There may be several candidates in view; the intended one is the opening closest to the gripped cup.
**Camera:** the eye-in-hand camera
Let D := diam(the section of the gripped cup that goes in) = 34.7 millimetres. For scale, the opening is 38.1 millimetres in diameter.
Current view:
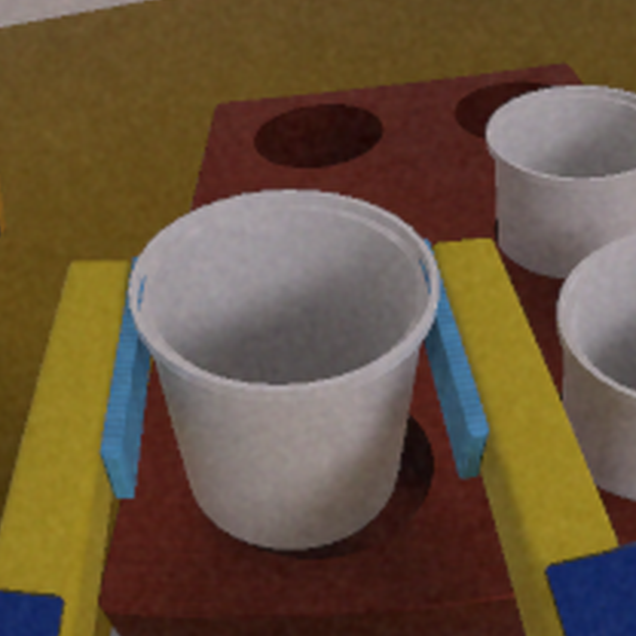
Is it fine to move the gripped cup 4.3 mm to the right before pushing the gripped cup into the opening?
No. Tilt the gripped cup's top 5° to the left and 2° away from the viewer, pivoting on its leading end. Then make that move, and slide it straight in.
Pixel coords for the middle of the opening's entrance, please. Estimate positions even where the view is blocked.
x=319, y=466
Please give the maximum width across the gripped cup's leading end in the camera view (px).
208
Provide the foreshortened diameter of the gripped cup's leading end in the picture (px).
158
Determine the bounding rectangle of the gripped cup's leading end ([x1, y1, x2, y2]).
[188, 390, 397, 548]
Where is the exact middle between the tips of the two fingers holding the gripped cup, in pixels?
x=282, y=274
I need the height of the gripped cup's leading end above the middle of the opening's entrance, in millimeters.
1.8
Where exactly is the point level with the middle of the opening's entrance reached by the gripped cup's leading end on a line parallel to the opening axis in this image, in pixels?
x=294, y=469
